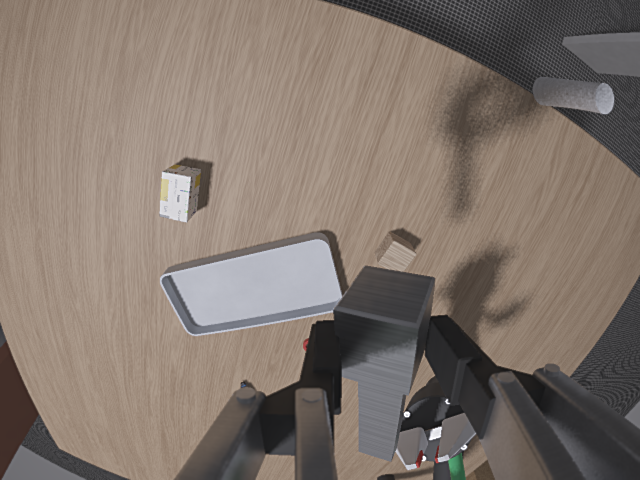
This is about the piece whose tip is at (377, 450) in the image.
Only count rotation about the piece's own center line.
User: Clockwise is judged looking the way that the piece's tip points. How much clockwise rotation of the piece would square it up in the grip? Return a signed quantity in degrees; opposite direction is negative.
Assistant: -26.7
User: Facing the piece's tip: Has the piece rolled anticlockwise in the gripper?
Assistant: Yes
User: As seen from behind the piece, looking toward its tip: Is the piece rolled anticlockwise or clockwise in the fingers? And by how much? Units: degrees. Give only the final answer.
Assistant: 26.7° clockwise
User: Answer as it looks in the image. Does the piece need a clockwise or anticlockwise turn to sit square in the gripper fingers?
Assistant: Anticlockwise
